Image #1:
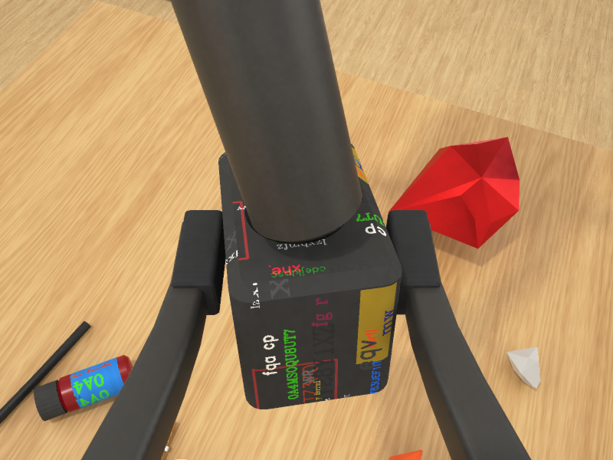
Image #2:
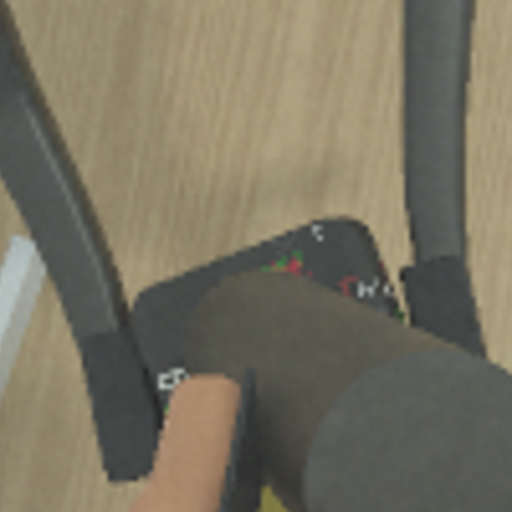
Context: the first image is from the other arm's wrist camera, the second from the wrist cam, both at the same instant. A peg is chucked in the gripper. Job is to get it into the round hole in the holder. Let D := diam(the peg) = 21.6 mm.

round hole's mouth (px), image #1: (297, 208)
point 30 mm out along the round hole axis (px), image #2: (279, 428)
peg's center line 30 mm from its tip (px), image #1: (264, 61)
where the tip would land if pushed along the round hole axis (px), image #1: (307, 235)
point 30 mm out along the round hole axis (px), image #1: (292, 76)
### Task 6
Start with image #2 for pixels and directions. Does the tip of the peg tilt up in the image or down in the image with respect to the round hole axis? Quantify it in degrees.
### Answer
up, 2°
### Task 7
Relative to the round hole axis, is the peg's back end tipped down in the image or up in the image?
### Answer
down
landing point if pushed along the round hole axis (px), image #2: (269, 346)
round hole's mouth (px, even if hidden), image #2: (299, 404)
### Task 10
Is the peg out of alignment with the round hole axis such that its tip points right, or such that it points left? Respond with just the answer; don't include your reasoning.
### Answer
left
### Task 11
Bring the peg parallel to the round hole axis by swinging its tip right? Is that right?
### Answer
yes
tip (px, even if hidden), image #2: (264, 349)
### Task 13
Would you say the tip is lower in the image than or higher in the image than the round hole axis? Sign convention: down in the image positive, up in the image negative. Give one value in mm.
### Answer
-7.8
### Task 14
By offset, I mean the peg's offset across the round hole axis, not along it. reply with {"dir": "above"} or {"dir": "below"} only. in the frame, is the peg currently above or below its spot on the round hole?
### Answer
{"dir": "above"}
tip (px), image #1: (307, 210)
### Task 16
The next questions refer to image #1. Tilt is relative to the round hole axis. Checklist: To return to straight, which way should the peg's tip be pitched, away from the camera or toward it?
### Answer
The tip should be pitched 5° away from the camera.
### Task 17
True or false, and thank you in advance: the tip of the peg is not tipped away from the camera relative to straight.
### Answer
True
